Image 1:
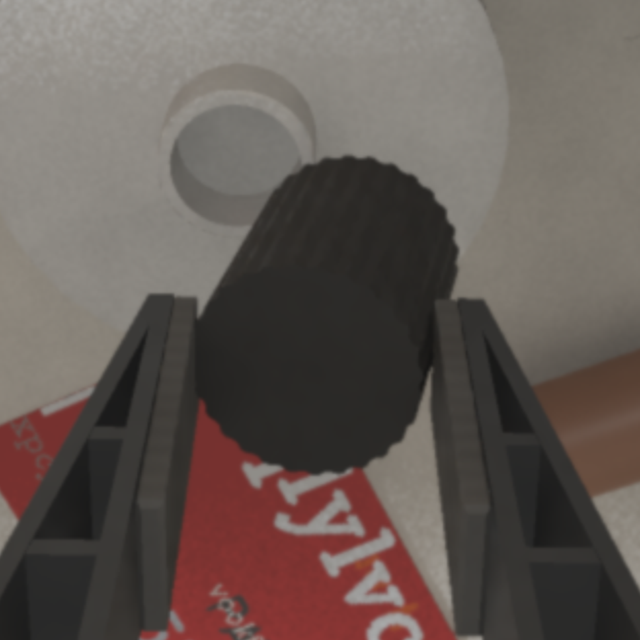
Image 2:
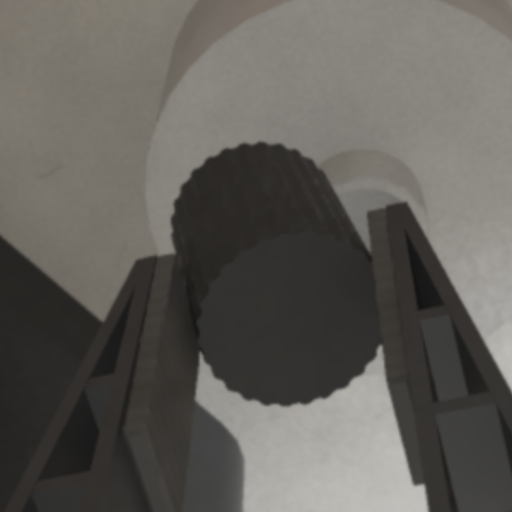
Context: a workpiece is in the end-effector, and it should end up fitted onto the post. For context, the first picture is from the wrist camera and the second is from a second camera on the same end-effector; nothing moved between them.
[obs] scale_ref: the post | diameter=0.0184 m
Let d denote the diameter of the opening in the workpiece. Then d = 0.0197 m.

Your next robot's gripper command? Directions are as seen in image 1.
Tilt the workpiece's rear end 11.6° right, pivoting on its leading end. Shift the workpiece 14.2 mm left and 7.9 mm closer to the camera. Then push it straight on.
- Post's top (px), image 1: x=235, y=166
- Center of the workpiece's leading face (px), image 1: x=357, y=249
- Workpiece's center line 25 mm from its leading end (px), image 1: x=310, y=357
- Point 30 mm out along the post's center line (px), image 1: x=218, y=287
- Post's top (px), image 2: x=365, y=235
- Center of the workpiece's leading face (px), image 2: x=254, y=219
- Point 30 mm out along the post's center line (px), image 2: x=378, y=358
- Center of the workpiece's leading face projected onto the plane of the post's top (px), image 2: x=255, y=205
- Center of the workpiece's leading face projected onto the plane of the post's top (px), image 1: x=356, y=234
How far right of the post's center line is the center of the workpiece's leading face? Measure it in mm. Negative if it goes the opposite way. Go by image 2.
-15.4
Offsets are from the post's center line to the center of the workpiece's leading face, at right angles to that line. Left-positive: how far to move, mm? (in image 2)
-15.4 mm
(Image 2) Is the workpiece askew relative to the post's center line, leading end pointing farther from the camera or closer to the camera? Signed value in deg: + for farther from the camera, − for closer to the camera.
2.3
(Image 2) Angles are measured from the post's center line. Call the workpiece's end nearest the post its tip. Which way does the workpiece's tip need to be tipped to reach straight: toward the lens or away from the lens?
Toward the lens, by 2.3°.
